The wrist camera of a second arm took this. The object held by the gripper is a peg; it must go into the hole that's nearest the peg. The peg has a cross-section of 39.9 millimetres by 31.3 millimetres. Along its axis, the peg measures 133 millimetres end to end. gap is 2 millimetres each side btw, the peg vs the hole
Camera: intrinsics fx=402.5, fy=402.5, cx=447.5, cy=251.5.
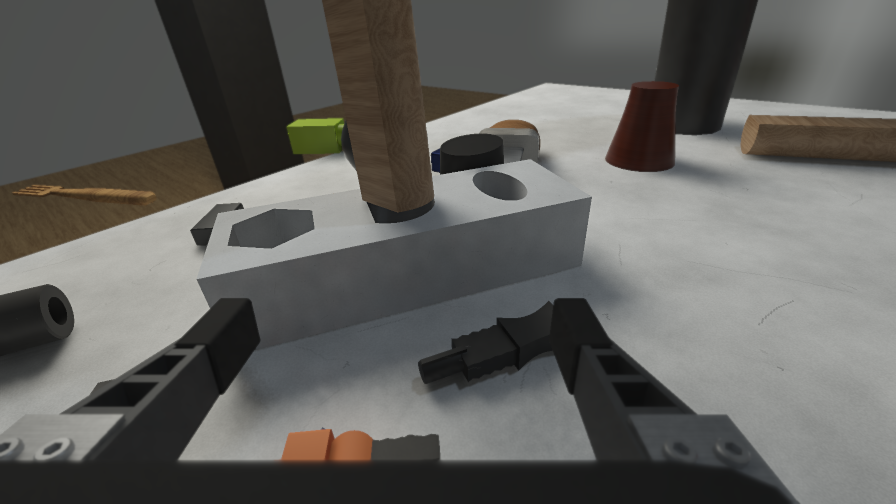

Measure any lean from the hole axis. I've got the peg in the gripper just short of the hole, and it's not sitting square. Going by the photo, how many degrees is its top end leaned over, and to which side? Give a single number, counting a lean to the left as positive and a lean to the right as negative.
2.0°
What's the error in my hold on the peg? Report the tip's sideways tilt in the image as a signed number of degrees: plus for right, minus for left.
2.0°
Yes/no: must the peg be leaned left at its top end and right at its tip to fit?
no
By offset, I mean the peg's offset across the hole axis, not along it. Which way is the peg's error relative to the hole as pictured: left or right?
Right
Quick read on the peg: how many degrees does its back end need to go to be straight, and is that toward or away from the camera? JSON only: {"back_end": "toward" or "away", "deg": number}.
{"back_end": "toward", "deg": 6.1}
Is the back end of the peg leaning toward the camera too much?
No
